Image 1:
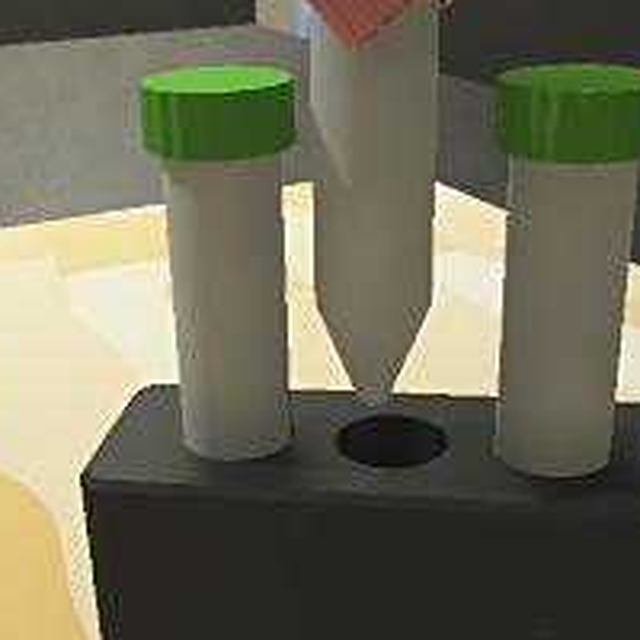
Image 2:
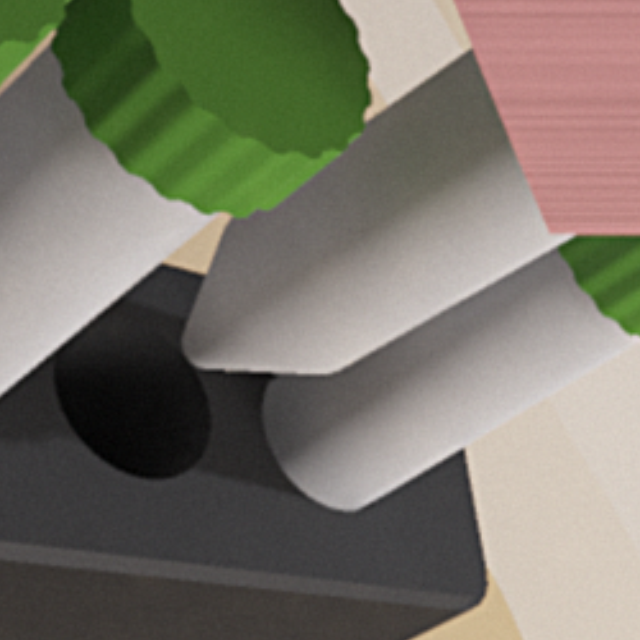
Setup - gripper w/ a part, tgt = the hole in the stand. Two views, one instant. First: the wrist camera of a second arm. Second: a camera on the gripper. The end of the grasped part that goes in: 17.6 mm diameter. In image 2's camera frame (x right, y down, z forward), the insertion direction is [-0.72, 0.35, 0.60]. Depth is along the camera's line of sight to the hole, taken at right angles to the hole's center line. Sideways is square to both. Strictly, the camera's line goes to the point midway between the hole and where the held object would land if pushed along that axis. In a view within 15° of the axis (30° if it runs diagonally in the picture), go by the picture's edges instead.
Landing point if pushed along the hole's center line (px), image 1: [373, 446]
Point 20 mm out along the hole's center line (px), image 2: [248, 312]
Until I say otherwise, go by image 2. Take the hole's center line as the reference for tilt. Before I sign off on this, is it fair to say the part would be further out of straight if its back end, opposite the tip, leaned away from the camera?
No
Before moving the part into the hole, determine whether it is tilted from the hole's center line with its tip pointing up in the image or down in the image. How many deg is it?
Up, 3.0°
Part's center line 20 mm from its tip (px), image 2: [321, 270]
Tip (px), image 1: [373, 399]
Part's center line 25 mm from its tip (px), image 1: [373, 241]
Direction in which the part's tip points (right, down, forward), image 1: [0.02, 0.93, 0.36]
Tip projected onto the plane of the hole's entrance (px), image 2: [155, 381]
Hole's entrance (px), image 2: [135, 397]
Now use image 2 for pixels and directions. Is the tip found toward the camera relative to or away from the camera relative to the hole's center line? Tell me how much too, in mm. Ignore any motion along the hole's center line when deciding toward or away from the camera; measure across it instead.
Away, 3.6 mm
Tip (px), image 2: [200, 347]
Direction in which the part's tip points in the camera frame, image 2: [-0.73, 0.29, 0.62]
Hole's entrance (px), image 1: [391, 440]
